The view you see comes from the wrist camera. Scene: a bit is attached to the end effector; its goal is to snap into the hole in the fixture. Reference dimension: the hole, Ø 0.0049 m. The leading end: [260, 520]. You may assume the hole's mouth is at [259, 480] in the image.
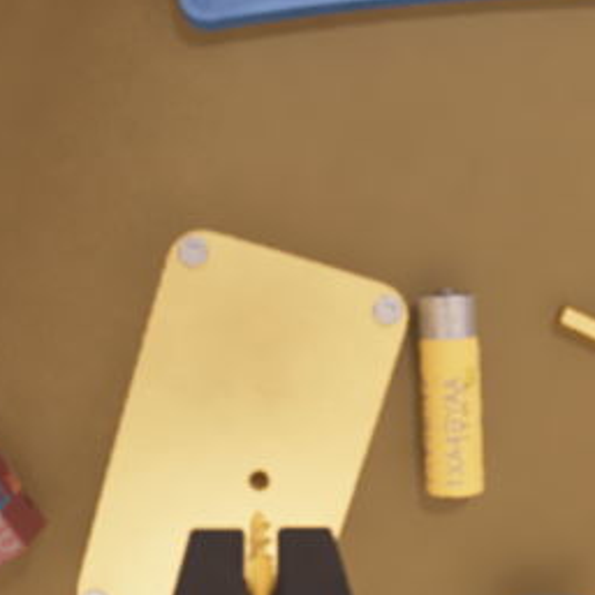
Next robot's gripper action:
It's lined up and straight, so slide it straight in.
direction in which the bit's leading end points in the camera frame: [0.00, -0.22, 0.98]

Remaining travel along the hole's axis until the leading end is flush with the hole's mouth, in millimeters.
Unclear when looking along the axis: roughly 23 to 46 mm. A side view would settle it.
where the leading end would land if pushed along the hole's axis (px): [259, 480]
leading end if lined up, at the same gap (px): [260, 520]
